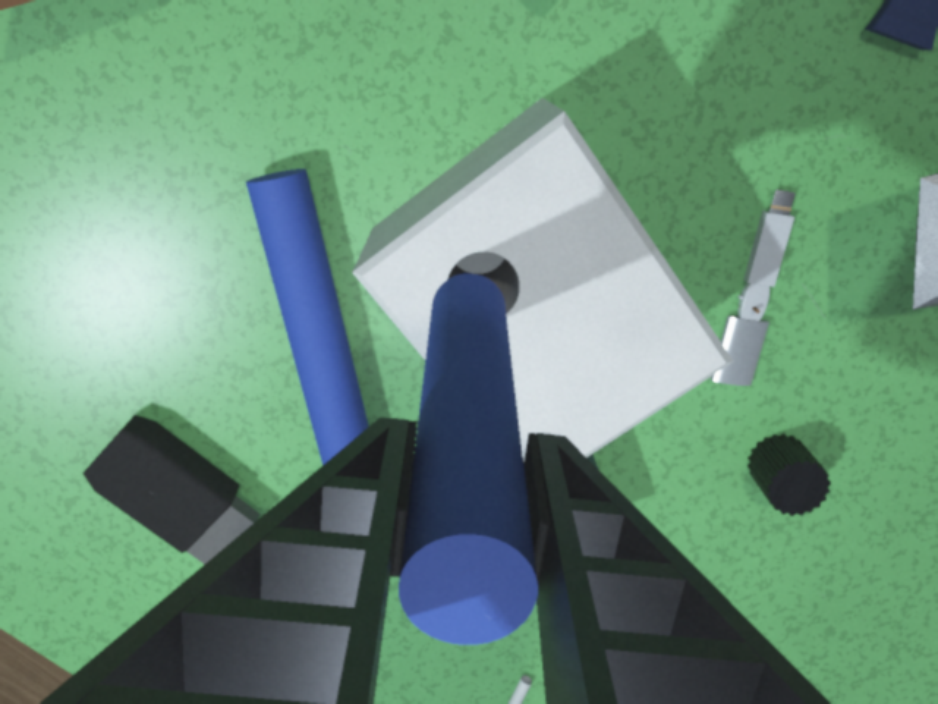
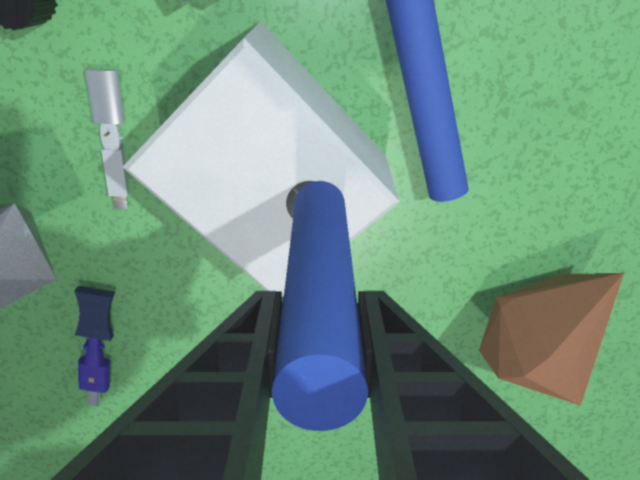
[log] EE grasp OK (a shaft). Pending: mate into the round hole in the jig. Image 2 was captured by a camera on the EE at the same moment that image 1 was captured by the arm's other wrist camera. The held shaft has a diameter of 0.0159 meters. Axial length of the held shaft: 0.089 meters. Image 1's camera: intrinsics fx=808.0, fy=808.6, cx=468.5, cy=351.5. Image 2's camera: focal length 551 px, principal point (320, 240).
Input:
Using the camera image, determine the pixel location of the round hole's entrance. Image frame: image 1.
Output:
(483, 287)
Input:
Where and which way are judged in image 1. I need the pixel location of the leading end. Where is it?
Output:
(468, 308)
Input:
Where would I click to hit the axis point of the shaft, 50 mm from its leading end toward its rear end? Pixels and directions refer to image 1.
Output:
(468, 422)
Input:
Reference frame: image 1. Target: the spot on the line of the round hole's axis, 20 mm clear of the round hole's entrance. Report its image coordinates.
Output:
(486, 315)
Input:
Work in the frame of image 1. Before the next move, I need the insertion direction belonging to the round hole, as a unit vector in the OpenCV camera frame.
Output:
[-0.02, -0.36, 0.93]
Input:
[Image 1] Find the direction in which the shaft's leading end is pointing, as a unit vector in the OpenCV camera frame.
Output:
[0.00, -0.41, 0.91]
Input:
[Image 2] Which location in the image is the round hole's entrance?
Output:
(310, 204)
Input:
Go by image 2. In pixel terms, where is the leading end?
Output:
(319, 204)
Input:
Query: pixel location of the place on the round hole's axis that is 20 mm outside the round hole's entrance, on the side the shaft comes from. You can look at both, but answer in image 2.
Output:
(309, 231)
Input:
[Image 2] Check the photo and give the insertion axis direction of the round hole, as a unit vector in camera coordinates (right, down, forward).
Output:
[0.01, -0.46, 0.89]
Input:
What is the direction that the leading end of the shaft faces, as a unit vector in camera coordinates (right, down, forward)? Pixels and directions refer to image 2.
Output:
[0.00, -0.41, 0.91]
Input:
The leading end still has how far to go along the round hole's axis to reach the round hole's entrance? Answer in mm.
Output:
7.3 mm
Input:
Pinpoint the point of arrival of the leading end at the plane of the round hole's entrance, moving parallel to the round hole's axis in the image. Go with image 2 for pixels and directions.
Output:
(320, 195)
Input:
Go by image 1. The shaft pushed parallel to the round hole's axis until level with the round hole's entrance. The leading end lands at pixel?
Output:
(468, 298)
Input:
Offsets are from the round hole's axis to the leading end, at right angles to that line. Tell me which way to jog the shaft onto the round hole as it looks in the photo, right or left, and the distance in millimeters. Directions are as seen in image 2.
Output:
Left, 2.9 millimeters
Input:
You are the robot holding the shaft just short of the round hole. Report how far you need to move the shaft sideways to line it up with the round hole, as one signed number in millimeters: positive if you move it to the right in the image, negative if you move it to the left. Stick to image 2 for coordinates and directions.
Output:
-2.9 mm
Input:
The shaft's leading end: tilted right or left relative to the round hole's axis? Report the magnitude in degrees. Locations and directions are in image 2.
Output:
0°
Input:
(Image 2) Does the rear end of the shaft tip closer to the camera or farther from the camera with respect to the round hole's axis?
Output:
closer
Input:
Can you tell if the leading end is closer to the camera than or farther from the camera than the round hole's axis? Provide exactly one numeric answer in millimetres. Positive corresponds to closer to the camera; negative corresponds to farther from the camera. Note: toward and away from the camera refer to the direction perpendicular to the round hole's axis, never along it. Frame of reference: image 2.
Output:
3.1
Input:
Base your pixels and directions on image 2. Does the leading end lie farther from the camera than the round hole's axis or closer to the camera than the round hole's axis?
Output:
closer
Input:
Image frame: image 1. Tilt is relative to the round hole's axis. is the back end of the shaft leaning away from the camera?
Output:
yes
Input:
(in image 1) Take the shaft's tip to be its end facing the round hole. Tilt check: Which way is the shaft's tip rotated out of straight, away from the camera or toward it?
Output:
The tip is rotated 3° toward the camera.
